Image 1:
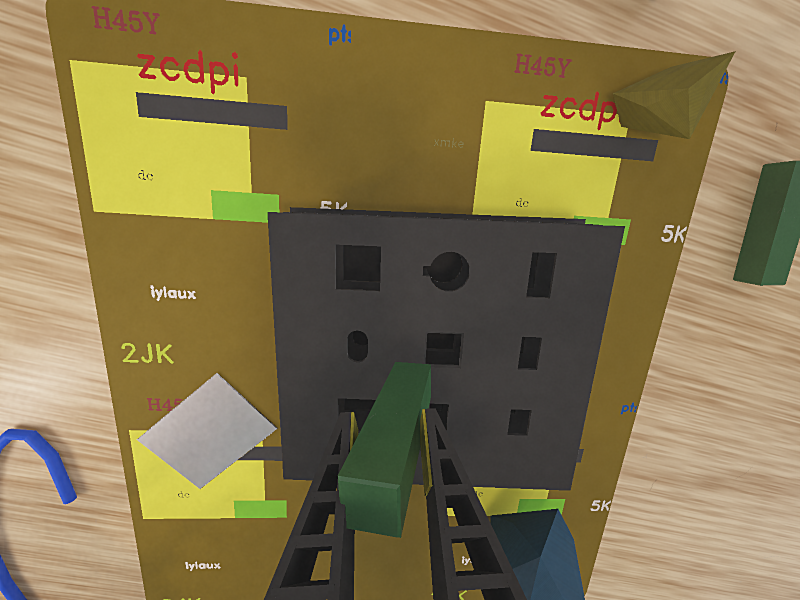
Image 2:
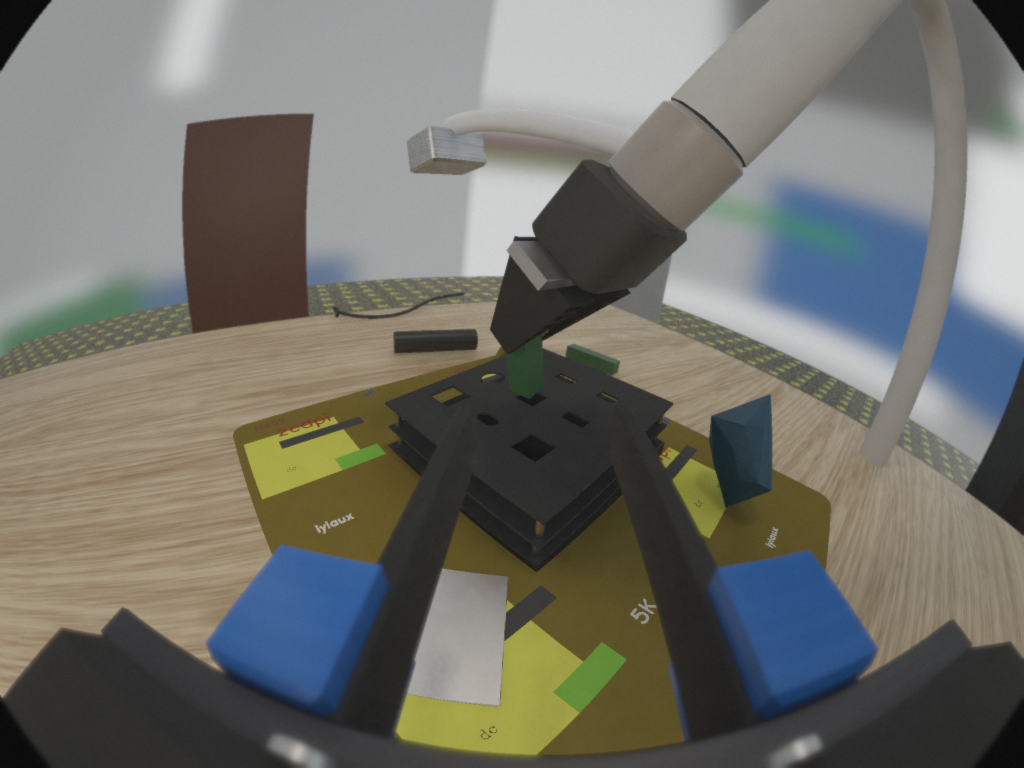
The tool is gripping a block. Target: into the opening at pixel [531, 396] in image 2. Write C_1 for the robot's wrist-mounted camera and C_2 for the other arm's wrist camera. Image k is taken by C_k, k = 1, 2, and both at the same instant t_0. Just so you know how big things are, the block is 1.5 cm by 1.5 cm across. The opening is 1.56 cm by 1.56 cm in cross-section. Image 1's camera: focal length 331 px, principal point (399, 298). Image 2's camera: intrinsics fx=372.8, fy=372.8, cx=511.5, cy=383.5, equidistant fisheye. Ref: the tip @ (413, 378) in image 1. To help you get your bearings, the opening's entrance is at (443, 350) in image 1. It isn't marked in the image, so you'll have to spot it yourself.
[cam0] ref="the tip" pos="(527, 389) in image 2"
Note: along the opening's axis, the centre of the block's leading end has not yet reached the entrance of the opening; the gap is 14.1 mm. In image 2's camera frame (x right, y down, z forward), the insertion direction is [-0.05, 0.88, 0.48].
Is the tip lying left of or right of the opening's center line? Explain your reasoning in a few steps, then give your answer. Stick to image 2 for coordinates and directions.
Tip at (527, 389), opening at (531, 396)
Gap along the axis ≈ 14.1 mm
Pushed straight in, it lands at (525, 408)
Its miss has a component of 4.4 px left
Scale that way ≈ 1.54 px/mm
Offset = 4.4 / 1.54 = 2.9 mm
=> Left
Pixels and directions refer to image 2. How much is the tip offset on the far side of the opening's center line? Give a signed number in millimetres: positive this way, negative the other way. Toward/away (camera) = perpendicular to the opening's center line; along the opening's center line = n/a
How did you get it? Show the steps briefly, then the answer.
Image 2: tip at (527, 389), opening at (531, 396)
Image 1: tip at (413, 378), opening at (443, 350)
Let g be the gap along the axis, d the offset away from image 2's camera, and s the offset to the right in image 2
s ≈ -2.9 mm
In image 2 it looks 4.4 mm out along the axis: 0.86 g + 0.51 d = 4.4
In image 1 it looks -15.5 mm across the axis (right is positive): 0.94 d + 0.33 s = -15.5
Solving: g = 14.3 mm, d = -15.5 mm
=> -15.5
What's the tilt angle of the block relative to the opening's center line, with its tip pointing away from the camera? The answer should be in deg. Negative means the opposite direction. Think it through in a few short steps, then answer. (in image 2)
If it were straight, the block would be seen about 61° from end-on
It's seen about 53° from end-on
Its tail end leans 61 - 53 = 8° towards the camera, so its tip points away from the camera
=> 8
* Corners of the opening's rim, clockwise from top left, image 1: (427, 333), (462, 334), (459, 366), (425, 365)
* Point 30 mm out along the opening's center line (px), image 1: (453, 382)
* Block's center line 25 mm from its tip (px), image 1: (401, 412)
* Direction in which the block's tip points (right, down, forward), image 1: [0.20, -0.24, 0.95]
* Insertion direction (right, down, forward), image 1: [0.01, -0.25, 0.97]
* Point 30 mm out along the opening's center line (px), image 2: (534, 355)
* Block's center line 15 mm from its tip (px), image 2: (525, 369)
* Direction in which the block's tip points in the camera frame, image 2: [0.08, 0.80, 0.59]
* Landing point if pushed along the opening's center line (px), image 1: (412, 363)
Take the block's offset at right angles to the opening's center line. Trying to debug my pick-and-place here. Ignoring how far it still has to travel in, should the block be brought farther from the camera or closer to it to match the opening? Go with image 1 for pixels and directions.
Closer
